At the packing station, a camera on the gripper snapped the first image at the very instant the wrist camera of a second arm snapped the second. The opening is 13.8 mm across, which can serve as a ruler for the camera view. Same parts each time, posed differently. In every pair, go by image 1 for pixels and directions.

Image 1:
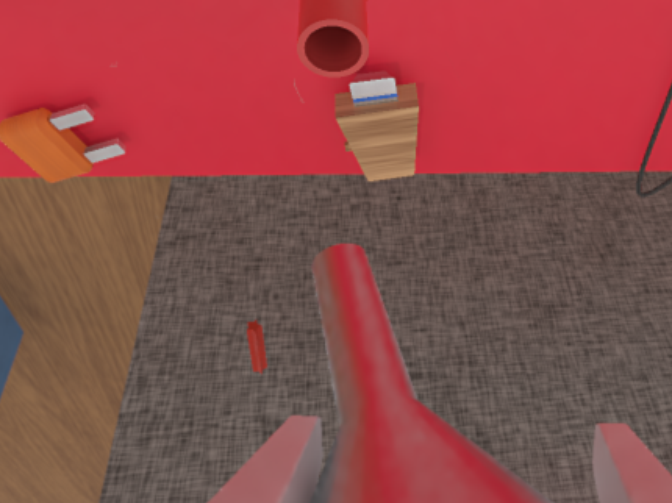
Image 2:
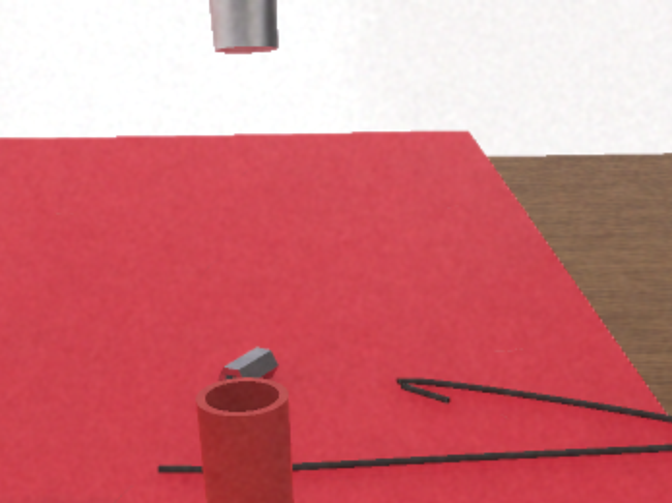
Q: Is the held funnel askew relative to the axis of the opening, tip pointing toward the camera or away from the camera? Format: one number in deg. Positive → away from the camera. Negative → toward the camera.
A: 2
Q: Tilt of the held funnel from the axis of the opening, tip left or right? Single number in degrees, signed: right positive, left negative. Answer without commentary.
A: -11
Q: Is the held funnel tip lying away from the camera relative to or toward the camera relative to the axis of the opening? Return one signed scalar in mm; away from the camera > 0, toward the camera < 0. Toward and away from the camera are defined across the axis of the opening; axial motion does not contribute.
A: 4.5
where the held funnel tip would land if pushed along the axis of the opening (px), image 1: (337, 64)
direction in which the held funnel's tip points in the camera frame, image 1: [-0.32, -0.68, 0.66]

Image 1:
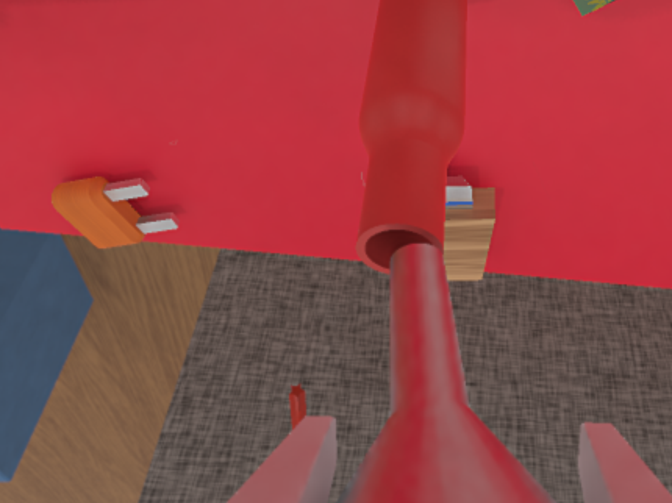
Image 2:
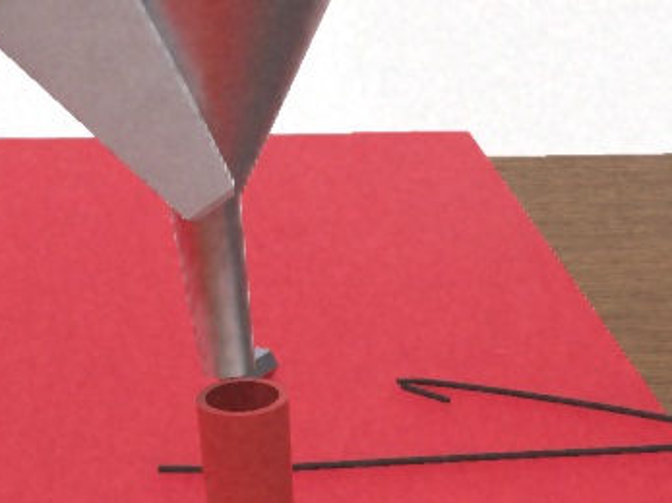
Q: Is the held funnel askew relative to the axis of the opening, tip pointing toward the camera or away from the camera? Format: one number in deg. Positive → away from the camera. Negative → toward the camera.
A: 4
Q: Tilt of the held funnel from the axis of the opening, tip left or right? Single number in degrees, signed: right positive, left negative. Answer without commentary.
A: -7
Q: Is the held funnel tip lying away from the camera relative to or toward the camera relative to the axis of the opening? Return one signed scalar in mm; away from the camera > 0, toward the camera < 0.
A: -2.5
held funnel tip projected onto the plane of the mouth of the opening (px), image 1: (418, 244)
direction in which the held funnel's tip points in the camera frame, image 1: [-0.11, -0.68, 0.73]

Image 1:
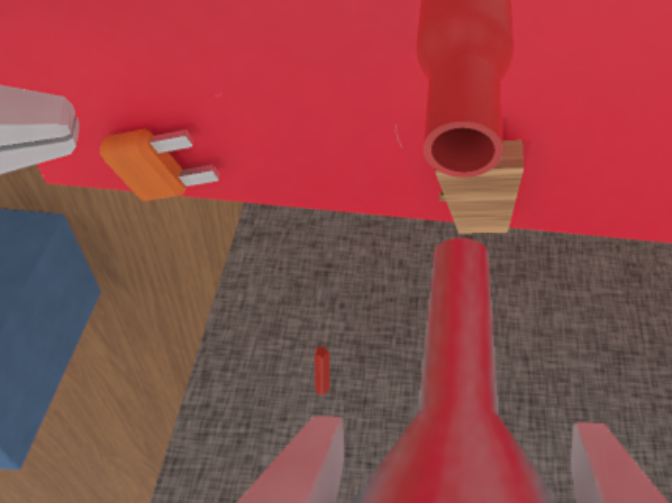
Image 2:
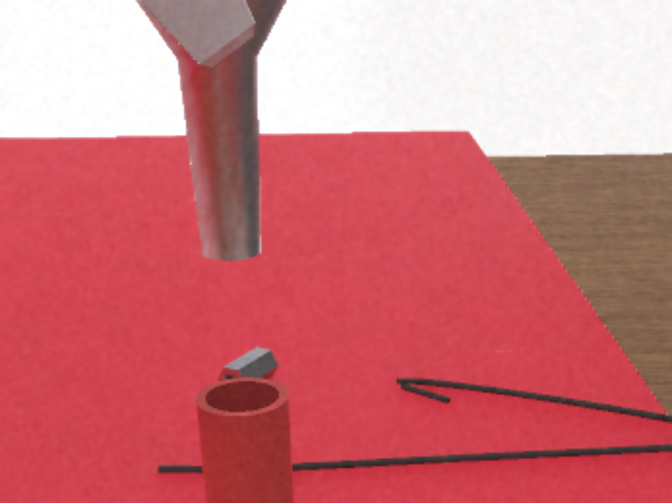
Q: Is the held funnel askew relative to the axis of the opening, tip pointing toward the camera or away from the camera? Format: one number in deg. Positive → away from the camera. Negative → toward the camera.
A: 0
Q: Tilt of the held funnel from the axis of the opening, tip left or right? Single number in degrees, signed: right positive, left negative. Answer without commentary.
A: 0
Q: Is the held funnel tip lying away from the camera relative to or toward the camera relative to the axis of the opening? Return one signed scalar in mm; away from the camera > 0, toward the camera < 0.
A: 0.0
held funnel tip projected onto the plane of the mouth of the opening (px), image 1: (463, 150)
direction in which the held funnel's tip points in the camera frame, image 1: [0.02, -0.73, 0.69]

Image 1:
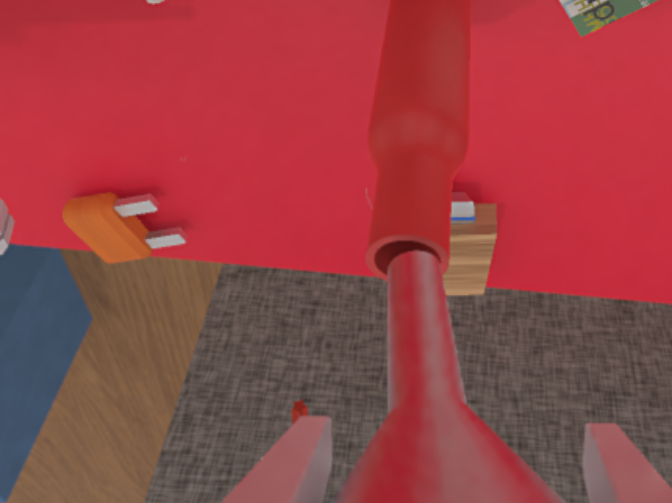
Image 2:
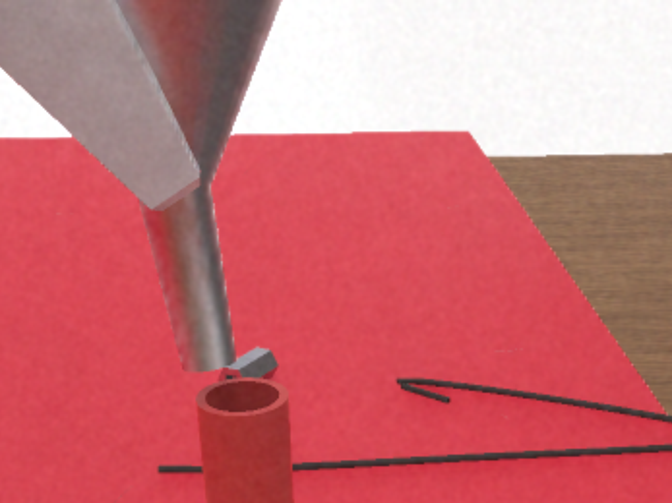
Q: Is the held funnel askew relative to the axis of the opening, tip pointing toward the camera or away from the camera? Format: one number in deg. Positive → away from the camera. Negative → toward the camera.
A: 7
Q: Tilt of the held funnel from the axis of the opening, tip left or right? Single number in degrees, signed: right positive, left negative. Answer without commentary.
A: -7
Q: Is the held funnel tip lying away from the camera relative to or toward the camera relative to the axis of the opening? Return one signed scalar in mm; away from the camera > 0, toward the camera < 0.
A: -5.7
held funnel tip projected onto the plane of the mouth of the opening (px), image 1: (416, 244)
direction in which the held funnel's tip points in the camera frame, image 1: [-0.12, -0.62, 0.78]

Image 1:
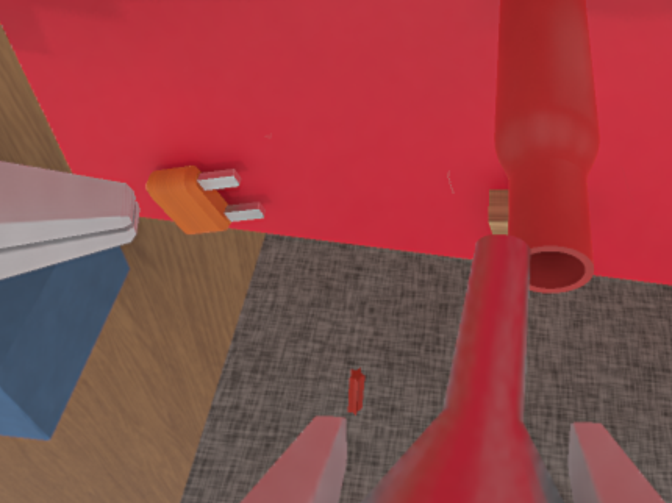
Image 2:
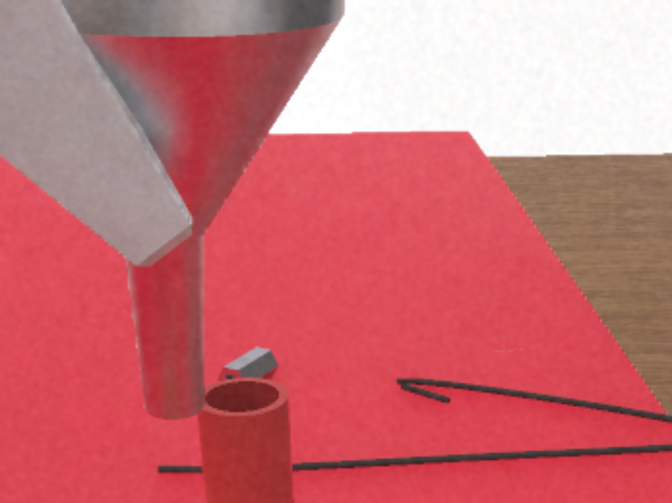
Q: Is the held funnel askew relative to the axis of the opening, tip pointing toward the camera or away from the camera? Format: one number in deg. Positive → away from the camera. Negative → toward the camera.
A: -2
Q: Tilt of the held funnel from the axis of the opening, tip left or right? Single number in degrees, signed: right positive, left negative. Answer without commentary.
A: 5
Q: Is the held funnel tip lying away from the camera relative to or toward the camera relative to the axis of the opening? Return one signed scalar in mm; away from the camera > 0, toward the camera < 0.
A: -12.6
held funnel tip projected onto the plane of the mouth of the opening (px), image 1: (503, 233)
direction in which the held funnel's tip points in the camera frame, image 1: [0.15, -0.77, 0.62]
